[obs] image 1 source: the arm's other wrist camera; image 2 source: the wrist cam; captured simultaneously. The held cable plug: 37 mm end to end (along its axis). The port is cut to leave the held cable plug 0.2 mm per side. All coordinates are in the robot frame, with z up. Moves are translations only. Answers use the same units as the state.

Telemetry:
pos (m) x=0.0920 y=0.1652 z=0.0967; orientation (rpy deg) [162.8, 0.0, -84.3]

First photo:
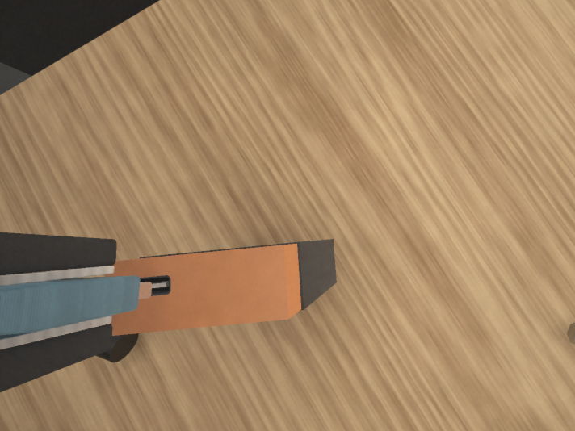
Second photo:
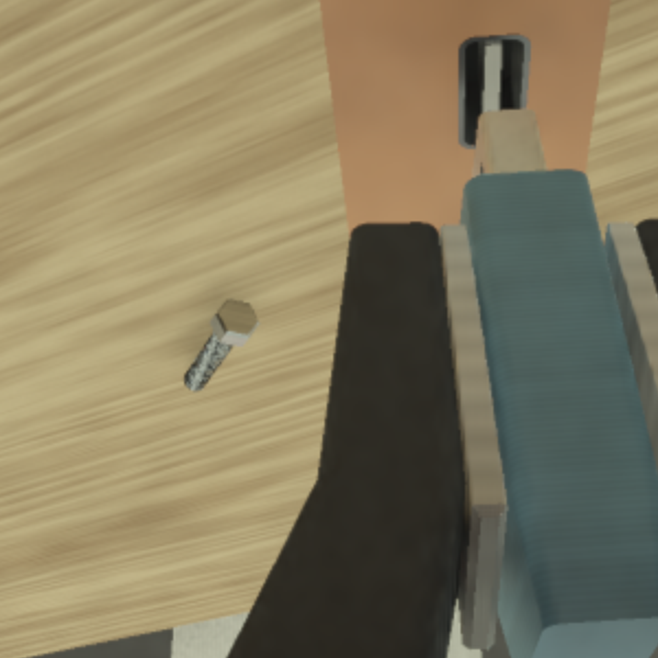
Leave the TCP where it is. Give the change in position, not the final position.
x=0.0000 y=0.0000 z=0.0000
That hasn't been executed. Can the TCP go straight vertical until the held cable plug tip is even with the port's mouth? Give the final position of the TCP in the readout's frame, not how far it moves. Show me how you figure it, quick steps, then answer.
Now at x=0.0920 y=0.1652 z=0.0967
Move by x=0.0000 y=0.0000 z=-0.0067
x: 0.0920 + 0.0000 = 0.0920
y: 0.1652 + 0.0000 = 0.1652
z: 0.0967 - 0.0067 = 0.0900
=> x=0.0920 y=0.1652 z=0.0900
